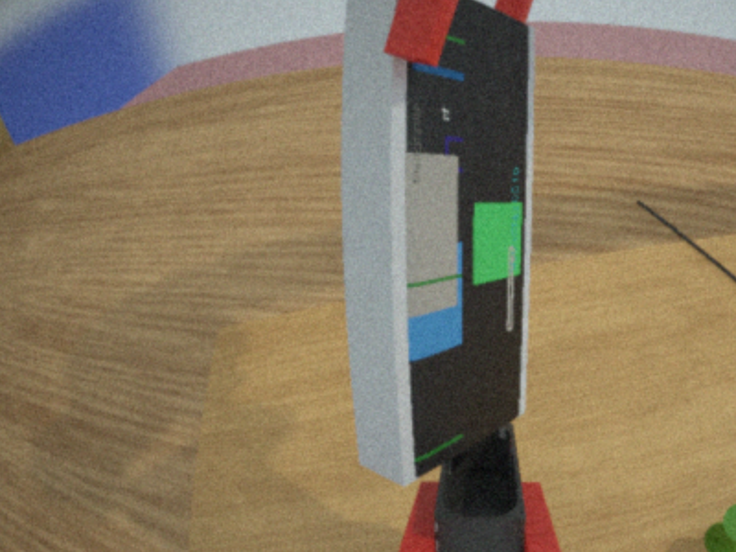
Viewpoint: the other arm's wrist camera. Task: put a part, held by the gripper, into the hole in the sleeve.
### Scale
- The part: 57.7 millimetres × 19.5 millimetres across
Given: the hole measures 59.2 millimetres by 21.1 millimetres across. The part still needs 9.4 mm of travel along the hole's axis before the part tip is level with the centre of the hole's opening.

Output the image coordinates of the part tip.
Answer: (450, 436)
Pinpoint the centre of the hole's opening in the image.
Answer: (480, 462)
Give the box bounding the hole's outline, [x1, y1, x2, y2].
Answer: [442, 424, 518, 516]
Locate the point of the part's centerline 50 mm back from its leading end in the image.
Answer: (448, 271)
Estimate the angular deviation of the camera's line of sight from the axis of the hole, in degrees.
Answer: 61 deg
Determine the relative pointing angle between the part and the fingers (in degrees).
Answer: 16 deg
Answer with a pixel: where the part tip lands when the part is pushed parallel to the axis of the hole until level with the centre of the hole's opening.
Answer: (451, 463)
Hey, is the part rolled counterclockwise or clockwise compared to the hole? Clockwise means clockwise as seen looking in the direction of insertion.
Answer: clockwise
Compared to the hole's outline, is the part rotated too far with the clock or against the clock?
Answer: with
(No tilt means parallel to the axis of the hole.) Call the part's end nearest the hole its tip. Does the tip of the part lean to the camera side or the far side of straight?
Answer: It leans to the far side, by 2°.
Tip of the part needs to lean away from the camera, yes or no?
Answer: No
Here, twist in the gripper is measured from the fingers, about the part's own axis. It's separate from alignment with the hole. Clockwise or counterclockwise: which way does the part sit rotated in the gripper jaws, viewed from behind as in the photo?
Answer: Clockwise
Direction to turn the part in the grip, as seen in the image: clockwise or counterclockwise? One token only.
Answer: counterclockwise
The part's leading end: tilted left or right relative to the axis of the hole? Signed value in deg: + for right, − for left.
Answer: 0
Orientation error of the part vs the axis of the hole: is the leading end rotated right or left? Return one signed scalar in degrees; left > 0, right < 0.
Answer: 0
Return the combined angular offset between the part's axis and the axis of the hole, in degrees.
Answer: 2 deg
